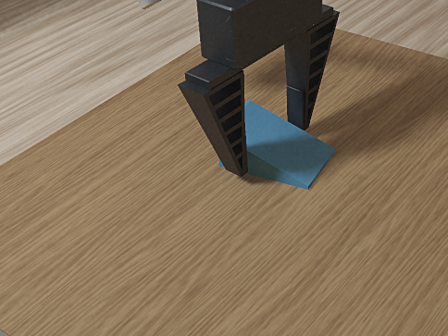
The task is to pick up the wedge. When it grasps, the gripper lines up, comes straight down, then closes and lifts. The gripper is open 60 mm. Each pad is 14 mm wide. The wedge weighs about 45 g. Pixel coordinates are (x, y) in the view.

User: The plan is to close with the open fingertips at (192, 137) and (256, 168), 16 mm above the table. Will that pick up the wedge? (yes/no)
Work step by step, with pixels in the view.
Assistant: Way in: clear.
The fingers overlap it by 11 mm from their tips.
They meet a corner or a slope.
That's too steep for friction to hold.
Answer: no
